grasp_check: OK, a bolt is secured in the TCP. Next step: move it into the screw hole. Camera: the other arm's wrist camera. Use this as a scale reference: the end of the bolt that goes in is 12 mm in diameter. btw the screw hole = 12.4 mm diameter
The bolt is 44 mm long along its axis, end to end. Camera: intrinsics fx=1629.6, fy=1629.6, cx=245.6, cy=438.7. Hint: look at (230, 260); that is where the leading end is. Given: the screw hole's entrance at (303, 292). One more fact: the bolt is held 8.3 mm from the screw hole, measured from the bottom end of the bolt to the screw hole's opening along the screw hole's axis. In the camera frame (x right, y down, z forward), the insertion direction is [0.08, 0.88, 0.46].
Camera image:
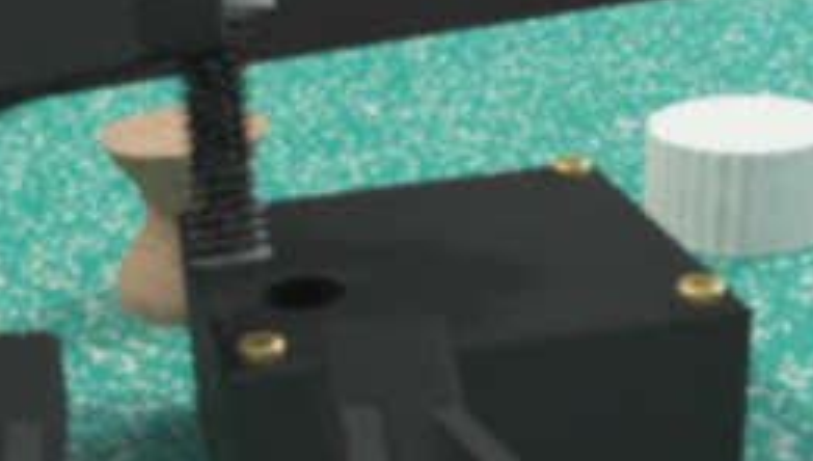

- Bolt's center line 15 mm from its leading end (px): (220, 152)
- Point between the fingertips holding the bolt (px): (230, 19)
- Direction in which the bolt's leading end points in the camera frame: [0.09, 0.98, 0.19]
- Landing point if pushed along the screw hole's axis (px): (235, 313)
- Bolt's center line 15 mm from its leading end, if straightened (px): (221, 157)
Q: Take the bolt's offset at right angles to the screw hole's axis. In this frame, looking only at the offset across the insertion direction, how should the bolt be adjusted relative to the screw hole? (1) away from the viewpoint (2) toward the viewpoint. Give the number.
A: 1
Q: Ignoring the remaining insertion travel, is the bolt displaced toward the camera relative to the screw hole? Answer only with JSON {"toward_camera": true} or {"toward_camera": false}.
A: {"toward_camera": true}
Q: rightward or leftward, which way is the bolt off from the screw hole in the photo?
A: leftward
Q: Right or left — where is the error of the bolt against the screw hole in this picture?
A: Left
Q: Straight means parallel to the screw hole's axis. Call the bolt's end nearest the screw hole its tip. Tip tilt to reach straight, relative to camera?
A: 16° away from the camera.
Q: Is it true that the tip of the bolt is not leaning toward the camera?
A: No
